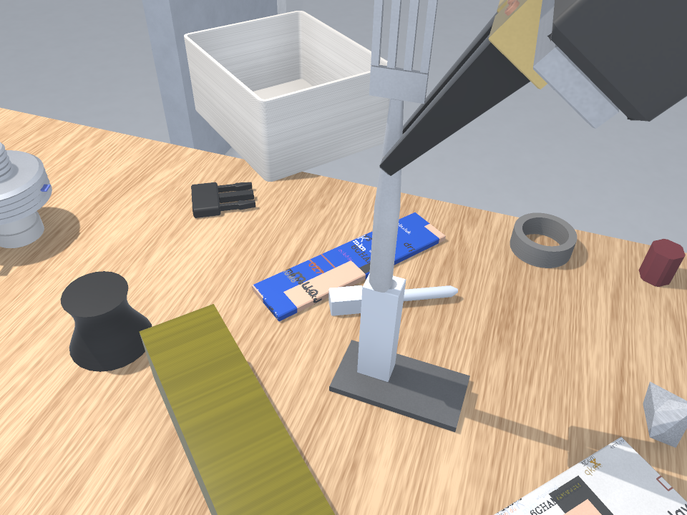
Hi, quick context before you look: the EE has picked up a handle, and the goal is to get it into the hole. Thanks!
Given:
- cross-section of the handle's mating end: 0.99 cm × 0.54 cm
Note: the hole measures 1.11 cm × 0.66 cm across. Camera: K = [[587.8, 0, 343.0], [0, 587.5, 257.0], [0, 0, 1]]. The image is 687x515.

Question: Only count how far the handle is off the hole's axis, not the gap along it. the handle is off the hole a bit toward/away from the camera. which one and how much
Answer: toward, 4.6 mm
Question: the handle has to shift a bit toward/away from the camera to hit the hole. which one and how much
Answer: away, 4.6 mm
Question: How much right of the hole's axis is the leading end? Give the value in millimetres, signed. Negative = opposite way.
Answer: -1.7
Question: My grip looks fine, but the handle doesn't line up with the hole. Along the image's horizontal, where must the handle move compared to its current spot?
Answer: To the right of it.
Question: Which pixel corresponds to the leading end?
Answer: [379, 289]
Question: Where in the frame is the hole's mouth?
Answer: [384, 282]
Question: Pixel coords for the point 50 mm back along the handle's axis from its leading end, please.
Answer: [388, 194]
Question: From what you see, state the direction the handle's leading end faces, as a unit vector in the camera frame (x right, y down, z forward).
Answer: [-0.02, 0.74, 0.67]
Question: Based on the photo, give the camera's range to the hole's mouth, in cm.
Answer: 25.7 cm
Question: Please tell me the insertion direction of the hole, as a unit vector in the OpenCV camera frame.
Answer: [-0.02, 0.74, 0.67]
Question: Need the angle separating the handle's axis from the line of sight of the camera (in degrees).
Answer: 45°
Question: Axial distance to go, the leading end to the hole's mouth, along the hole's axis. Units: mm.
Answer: 0.1 mm
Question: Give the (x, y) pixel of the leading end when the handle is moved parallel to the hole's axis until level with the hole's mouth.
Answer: [379, 289]
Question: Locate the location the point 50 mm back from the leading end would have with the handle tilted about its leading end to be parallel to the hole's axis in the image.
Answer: [388, 194]
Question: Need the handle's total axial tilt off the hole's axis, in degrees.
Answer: 0°
